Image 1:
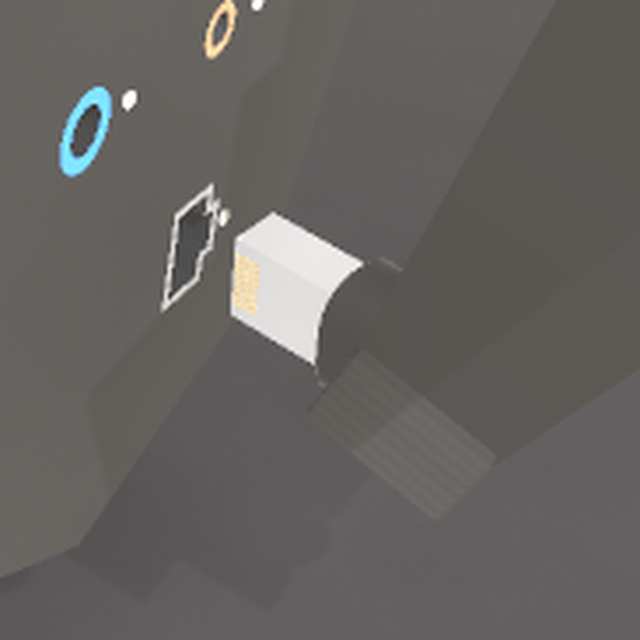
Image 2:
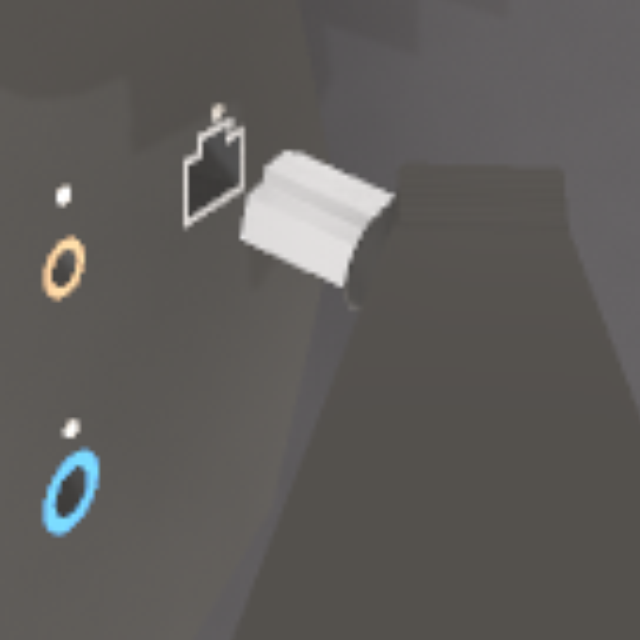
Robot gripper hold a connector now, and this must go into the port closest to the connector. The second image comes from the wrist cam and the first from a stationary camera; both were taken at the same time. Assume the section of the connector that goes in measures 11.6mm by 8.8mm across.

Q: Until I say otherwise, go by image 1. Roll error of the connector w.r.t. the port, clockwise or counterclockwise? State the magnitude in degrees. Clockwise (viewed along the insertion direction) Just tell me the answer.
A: counterclockwise, 8 degrees
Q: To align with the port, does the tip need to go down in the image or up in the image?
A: down
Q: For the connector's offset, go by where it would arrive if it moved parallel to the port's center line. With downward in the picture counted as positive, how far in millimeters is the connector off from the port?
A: -1.1 mm
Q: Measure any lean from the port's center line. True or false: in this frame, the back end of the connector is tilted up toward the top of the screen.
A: False
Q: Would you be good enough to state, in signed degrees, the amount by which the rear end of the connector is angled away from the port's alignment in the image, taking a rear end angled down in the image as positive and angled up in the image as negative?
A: +7°
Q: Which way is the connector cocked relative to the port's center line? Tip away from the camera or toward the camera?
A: away
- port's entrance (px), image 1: (187, 247)
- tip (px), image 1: (250, 263)
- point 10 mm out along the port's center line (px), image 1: (260, 277)
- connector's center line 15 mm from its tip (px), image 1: (349, 321)
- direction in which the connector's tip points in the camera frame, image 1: [-0.69, -0.51, 0.51]
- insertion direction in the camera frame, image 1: [-0.82, -0.41, 0.40]
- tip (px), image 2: (268, 194)
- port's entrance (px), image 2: (214, 175)
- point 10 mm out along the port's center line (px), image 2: (286, 193)
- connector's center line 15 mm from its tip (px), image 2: (376, 244)
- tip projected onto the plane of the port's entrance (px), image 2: (209, 179)
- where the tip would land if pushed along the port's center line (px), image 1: (188, 238)
